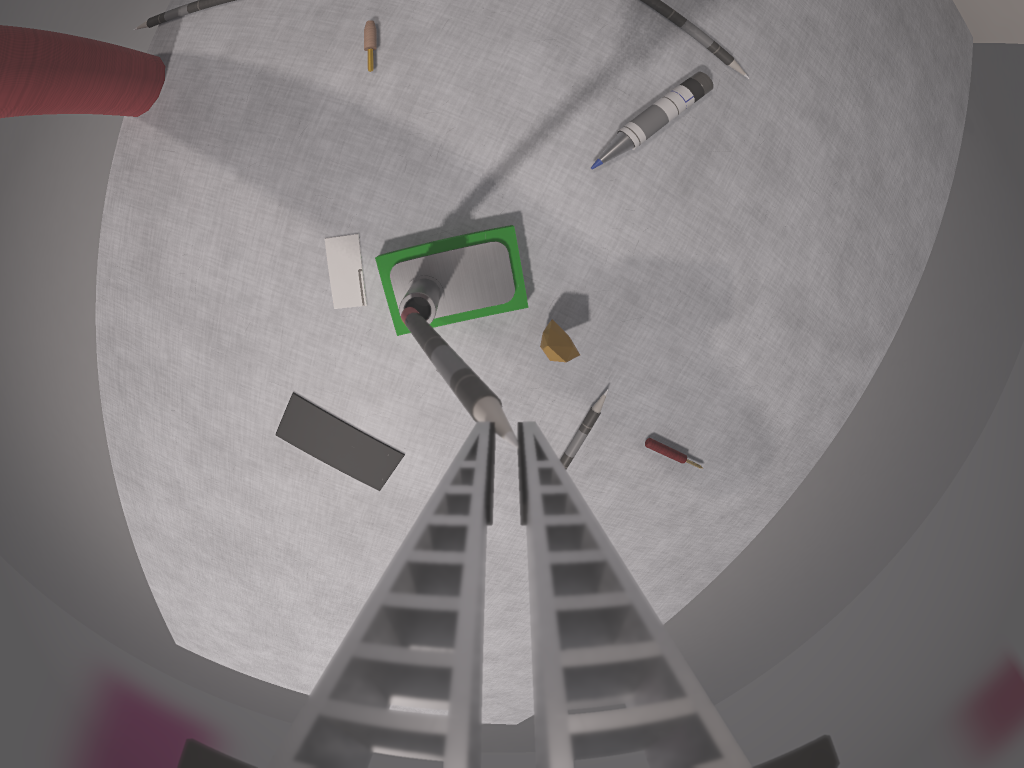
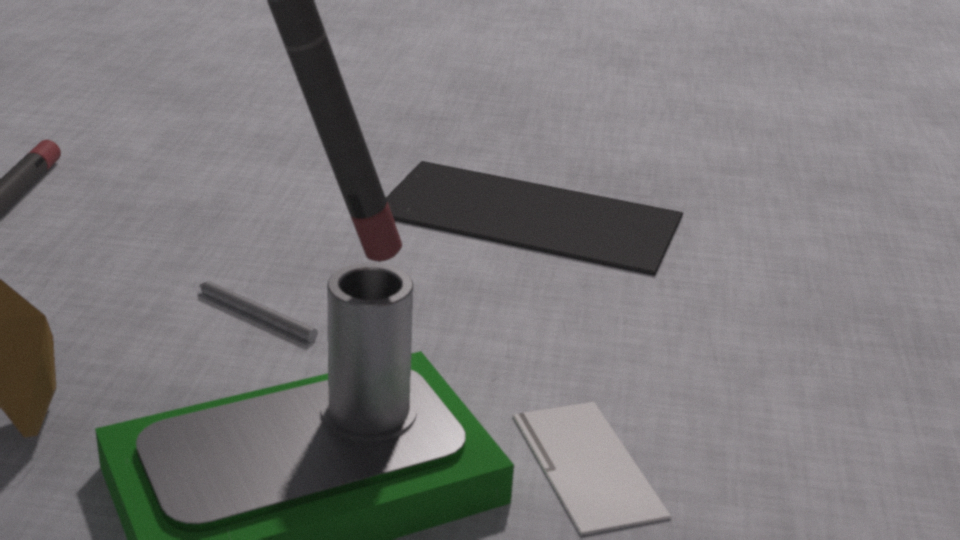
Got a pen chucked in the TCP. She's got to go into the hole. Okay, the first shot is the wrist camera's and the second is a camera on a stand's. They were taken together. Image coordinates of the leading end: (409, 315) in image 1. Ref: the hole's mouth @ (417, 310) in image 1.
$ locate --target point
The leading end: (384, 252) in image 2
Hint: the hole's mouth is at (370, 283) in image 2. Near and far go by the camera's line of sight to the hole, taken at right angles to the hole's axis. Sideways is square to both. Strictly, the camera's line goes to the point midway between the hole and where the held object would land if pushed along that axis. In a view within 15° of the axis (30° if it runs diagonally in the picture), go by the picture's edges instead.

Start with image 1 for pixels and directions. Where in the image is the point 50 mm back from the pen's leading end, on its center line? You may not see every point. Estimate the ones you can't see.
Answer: (429, 340)
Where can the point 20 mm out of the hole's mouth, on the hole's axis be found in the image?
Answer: (413, 320)
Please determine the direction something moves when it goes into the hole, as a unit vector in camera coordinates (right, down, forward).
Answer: [-0.10, -0.45, 0.89]
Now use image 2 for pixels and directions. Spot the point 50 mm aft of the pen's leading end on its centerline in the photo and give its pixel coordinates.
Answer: (321, 83)
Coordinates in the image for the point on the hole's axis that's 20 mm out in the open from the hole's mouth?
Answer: (371, 214)
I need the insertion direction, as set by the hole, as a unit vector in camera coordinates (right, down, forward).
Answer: [-0.05, 0.87, 0.50]
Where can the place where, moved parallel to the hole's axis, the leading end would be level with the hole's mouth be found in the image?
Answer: (384, 281)
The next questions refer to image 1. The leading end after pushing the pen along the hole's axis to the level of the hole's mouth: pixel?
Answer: (411, 310)
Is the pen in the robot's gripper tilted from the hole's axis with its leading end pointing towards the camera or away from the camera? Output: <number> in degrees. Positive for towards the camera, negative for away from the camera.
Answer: -11
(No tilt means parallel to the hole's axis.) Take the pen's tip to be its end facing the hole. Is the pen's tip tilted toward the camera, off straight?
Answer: No.
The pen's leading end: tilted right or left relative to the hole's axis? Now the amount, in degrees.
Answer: left, 16 degrees
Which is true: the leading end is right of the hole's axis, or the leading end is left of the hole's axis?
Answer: left
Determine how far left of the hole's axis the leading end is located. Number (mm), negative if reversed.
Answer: 3.3
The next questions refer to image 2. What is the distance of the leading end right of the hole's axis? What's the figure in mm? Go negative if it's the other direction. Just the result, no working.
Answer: 3.6
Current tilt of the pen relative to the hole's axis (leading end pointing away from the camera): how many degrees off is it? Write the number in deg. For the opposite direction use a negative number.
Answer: 6
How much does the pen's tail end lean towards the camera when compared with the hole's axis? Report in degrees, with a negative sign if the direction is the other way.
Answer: 6
